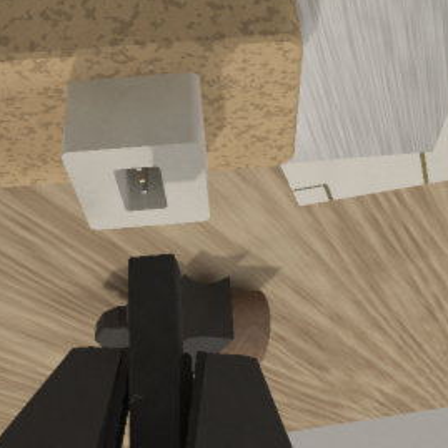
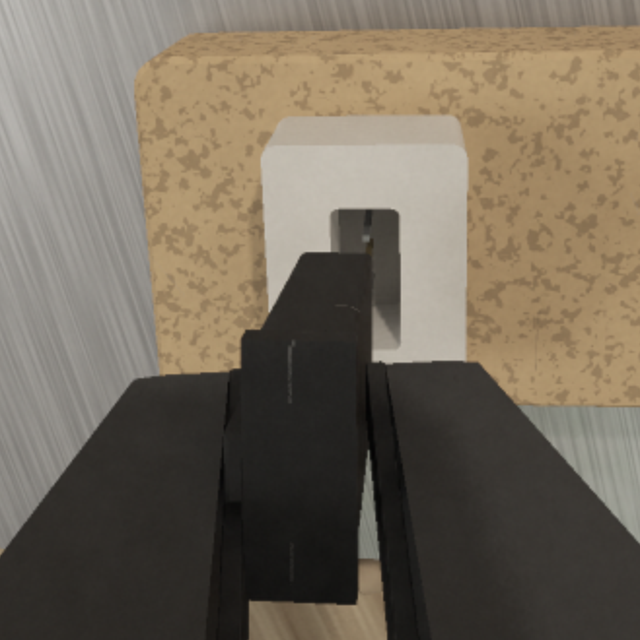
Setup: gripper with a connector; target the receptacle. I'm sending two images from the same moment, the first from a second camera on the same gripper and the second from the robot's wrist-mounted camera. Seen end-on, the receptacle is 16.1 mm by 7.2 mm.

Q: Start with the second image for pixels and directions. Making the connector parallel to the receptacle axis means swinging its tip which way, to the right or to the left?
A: Left

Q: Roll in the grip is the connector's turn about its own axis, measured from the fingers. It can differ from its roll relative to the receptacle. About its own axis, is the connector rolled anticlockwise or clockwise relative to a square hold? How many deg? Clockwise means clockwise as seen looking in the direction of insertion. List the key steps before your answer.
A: Across its tip, its midline runs from [300, 333] to [372, 335]
Square in the fingers, that would run from [300, 334] to [372, 334]
So it's rolled about 2° clockwise
Answer: 2 degrees clockwise

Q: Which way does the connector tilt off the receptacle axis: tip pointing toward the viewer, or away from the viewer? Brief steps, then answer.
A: Tip at [336, 334]
20 mm back along its center line: [312, 423]
If it were straight, that would be at [314, 468]
The difference has a component of 41.4 px toward the viewer
At about 12.17 px/mm, that's 41.4 / 12.17 = 3.4 mm
Its tail end leans asin(3.4 / 20) = 10° that way, so its tip points away from the viewer
Answer: Away

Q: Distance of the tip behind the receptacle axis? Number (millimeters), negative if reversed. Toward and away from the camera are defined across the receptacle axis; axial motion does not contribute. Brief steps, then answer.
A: The second image: tip at [336, 334], receptacle at [366, 281]
The first image: tip at [155, 263], receptacle at [141, 189]
Let g be the gap along the axis, d the offset away from the second image's camera, and s the offset to the right in the second image
s ≈ -2.2 mm
In the second image it looks 5.2 mm out along the axis: 0.42 g + 0.91 d + 0.02 s = 5.2
In the first image it looks 10.7 mm out along the axis: 0.92 g - 0.4 d - 0.01 s = 10.7
Solving: g = 11.8 mm, d = 0.3 mm
Answer: 0.3

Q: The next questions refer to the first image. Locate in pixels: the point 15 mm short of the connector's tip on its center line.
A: [158, 377]

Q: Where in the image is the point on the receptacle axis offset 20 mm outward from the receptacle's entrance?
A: [140, 323]

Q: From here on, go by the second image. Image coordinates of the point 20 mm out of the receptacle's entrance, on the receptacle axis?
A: [354, 381]

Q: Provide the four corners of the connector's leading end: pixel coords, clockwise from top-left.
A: [299, 251], [372, 252], [372, 416], [301, 414]

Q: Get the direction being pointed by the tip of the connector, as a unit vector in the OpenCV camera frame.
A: [0.08, -0.10, 0.99]

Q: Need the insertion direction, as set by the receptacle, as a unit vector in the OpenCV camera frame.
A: [0.07, -0.27, 0.96]

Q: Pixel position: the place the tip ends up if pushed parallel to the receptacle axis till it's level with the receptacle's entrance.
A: [345, 280]

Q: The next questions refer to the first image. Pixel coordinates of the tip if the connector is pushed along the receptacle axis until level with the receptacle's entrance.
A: [155, 189]

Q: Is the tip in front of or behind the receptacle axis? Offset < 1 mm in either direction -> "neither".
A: neither
